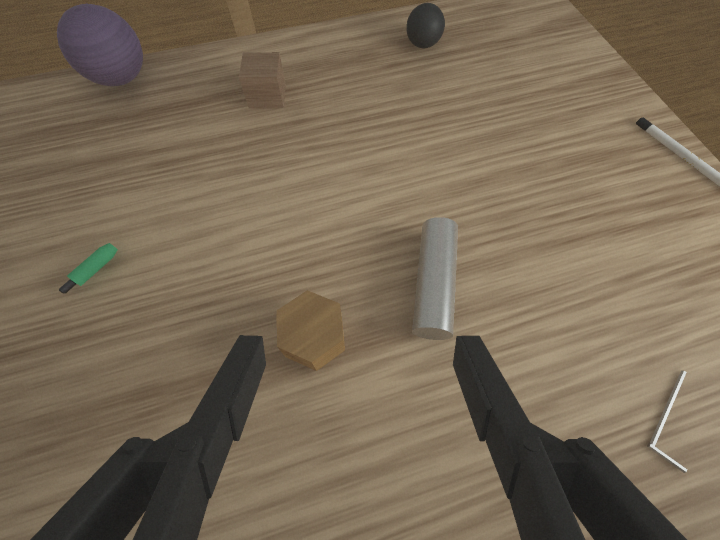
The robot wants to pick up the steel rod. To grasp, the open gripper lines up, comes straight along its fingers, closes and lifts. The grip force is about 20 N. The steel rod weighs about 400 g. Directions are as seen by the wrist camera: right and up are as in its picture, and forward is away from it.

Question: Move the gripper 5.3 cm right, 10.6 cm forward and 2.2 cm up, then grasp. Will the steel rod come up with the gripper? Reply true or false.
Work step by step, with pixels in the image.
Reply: Open fingertips: [377, 287] and [490, 287]
Their height above the table: 1.6 cm
Way in: clear.
The fingers overlap it by 2.6 cm from their tips.
Width at the pads: 2.8 cm
Once gripped, the pads press on it about 10° from head-on.
Weight: about 400 g
Center of mass: [436, 277]
The pads can hold that.
Answer: true
